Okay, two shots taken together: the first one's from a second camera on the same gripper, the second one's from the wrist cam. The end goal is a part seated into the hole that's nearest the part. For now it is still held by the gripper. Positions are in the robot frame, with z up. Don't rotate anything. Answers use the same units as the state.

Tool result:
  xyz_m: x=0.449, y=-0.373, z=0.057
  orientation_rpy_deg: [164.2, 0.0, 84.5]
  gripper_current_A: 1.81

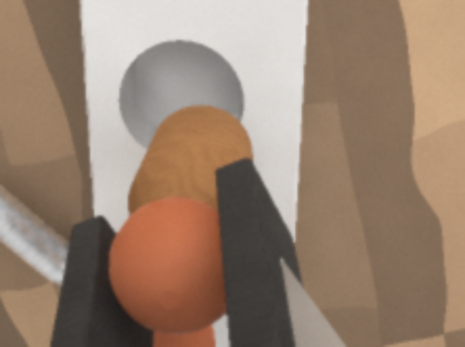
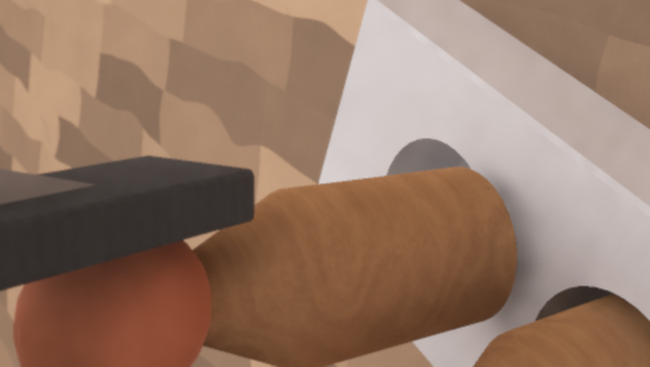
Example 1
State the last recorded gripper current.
1.81 A
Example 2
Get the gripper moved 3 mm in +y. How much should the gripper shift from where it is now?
x=0.000, y=0.003, z=0.000
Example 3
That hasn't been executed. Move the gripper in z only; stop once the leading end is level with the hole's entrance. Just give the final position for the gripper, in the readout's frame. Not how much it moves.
x=0.449, y=-0.373, z=0.054
